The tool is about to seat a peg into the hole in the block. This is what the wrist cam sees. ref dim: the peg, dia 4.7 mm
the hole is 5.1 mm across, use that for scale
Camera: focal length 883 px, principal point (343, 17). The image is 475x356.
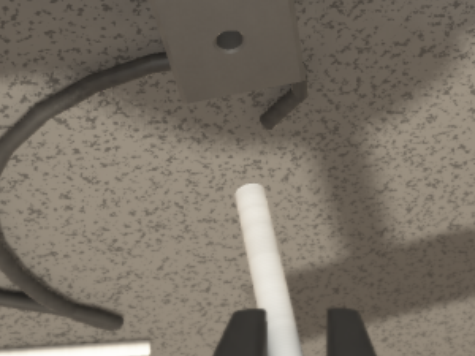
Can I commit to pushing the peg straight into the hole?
Not yet. Swing the peg's rear end 3° left and 4° to the far side, pivoting on its tip. Shift the peg 1.5 mm to the far side. Then push it straight in.
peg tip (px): (249, 193)
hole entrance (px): (229, 42)
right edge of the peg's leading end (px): (264, 189)
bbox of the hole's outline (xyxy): [216, 32, 243, 51]
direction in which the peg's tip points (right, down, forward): [-0.25, -0.64, 0.73]
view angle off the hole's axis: 47°
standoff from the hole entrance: 34.3 mm
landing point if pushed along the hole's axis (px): (227, 37)
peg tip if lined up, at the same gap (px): (252, 197)
